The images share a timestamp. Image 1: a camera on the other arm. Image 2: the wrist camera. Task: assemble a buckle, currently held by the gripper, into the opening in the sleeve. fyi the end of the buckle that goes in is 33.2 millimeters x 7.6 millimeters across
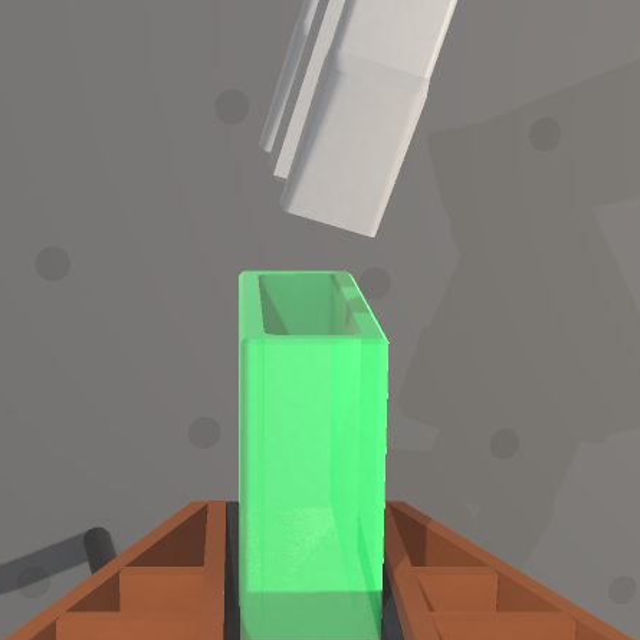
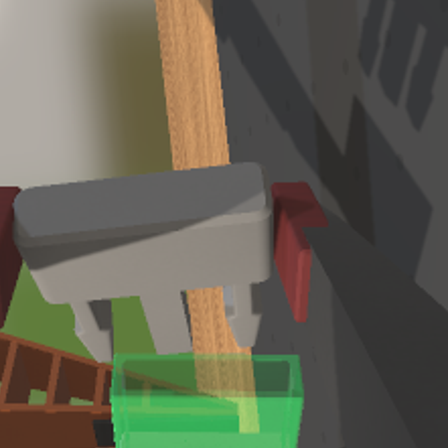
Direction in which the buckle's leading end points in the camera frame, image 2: [0.10, 0.50, 0.86]
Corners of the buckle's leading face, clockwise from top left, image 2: (96, 327), (251, 310), (255, 346), (96, 362)
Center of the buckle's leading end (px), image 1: (310, 185)
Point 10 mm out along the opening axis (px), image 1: (304, 191)
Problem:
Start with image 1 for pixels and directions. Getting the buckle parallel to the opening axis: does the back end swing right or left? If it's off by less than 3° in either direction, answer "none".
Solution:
Left
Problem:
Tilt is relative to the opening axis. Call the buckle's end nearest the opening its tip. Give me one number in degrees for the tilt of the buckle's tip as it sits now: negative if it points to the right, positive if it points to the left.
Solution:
+18°
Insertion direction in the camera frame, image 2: [0.00, 0.74, 0.68]
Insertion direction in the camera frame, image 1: [0.00, 0.97, 0.23]
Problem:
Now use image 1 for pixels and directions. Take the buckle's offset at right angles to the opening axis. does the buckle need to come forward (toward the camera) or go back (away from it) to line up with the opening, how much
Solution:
back, 6.3 mm
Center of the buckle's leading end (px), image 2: (174, 336)
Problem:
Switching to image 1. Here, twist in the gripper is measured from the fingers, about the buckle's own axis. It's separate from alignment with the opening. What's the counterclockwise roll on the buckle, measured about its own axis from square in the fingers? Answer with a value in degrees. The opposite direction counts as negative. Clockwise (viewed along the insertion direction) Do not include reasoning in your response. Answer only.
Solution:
+1
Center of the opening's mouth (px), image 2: (207, 374)
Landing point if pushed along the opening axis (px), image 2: (175, 375)
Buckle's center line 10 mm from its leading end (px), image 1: (347, 72)
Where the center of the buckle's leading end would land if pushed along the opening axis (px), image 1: (308, 312)
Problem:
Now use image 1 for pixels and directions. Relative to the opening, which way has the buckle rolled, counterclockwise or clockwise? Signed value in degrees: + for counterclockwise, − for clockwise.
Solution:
+4
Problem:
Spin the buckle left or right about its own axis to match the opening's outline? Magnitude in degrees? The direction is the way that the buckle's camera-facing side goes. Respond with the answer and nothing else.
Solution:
Left, 4°
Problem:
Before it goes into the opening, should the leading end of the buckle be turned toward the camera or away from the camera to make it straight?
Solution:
toward
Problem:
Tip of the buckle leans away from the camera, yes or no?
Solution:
Yes
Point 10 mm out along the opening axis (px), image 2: (207, 340)
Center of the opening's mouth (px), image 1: (303, 300)
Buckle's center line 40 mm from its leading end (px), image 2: (143, 214)
